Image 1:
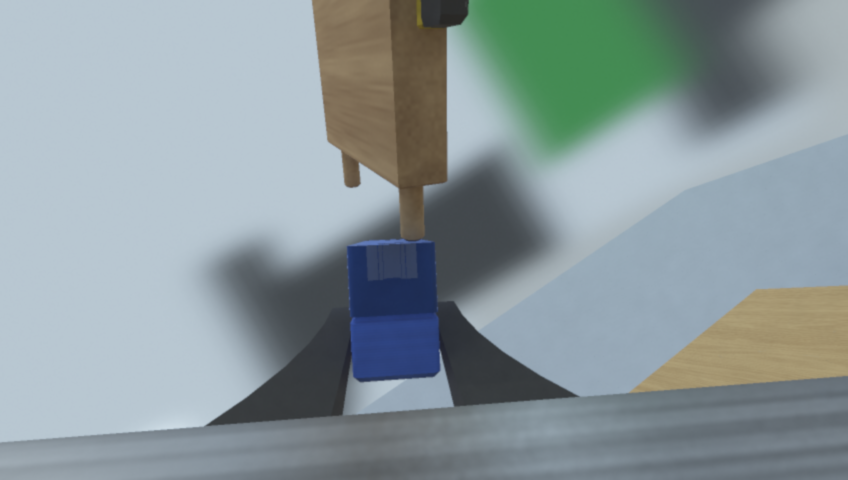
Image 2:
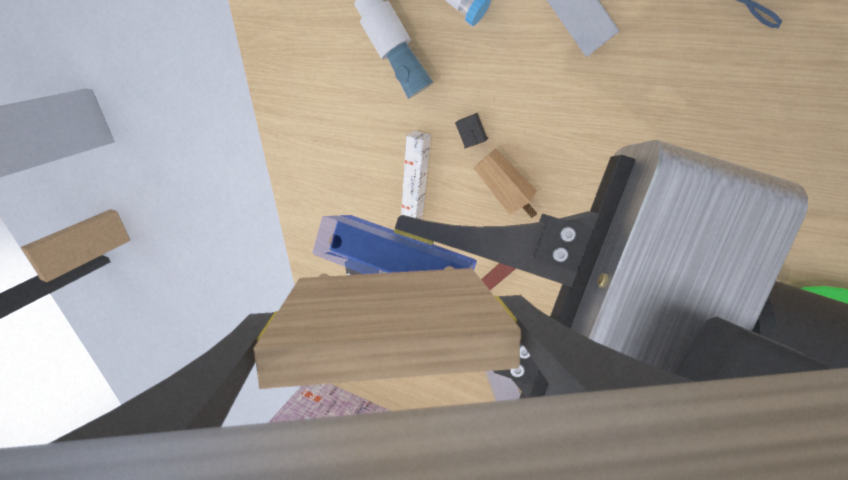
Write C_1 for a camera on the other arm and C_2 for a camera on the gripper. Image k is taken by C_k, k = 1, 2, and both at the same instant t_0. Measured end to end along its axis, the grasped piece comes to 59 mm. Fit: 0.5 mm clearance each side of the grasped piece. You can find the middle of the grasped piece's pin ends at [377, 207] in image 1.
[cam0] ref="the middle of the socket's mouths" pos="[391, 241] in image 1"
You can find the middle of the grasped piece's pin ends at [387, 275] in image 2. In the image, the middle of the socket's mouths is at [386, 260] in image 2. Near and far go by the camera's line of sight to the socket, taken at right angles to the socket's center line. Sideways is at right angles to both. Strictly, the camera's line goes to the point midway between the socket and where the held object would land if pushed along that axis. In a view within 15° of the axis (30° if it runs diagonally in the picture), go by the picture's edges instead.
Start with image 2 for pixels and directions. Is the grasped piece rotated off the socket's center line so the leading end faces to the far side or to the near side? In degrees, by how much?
far side, 16 degrees
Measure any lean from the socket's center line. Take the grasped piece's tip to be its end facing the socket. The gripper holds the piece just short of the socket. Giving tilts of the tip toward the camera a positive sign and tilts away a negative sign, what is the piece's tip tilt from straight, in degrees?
-16°
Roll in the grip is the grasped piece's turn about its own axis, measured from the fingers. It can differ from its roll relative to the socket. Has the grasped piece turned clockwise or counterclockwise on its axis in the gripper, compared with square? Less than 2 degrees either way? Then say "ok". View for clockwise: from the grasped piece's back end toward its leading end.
ok
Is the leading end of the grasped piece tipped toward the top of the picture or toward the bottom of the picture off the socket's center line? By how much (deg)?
up, 15 degrees
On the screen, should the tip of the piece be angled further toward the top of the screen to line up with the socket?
No
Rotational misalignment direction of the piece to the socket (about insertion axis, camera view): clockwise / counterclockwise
counterclockwise
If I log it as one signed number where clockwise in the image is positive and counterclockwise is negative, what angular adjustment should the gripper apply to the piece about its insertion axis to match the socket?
19°
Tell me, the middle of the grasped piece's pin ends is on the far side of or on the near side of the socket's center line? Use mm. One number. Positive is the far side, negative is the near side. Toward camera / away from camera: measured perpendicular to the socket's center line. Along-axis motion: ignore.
-1.2
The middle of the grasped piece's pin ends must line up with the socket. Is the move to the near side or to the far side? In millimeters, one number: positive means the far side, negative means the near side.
1.2
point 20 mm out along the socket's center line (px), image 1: [387, 158]
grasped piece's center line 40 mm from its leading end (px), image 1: [363, 10]
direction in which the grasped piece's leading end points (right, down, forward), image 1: [0.02, 0.92, 0.38]
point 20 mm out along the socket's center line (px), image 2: [365, 269]
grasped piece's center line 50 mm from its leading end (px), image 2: [391, 340]
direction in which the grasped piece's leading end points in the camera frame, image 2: [-0.10, -0.21, 0.97]
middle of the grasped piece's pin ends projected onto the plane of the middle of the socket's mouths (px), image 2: [395, 272]
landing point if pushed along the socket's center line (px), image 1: [378, 242]
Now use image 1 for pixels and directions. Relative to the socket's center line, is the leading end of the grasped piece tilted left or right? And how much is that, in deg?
right, 1 degree
